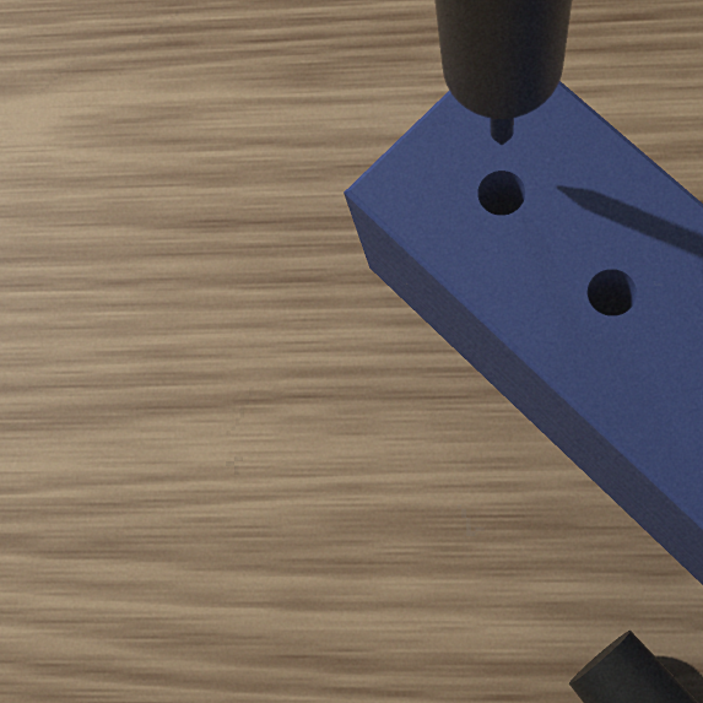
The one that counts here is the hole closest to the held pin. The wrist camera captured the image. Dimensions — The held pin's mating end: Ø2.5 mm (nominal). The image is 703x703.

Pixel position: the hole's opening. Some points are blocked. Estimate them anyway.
[501, 192]
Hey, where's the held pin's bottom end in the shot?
[501, 143]
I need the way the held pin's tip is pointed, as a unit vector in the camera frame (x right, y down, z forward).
[0.10, 0.17, 0.98]
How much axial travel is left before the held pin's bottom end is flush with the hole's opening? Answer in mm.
6.6 mm
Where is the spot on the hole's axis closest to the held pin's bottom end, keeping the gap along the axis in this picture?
[502, 171]
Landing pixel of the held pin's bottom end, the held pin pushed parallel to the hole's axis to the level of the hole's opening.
[501, 166]
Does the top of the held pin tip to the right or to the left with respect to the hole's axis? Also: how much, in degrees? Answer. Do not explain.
0°
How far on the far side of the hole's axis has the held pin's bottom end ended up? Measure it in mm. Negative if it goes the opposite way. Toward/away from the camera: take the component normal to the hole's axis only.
3.3
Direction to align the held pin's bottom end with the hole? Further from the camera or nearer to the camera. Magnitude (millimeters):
nearer, 3.3 mm
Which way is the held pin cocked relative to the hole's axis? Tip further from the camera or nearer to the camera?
further
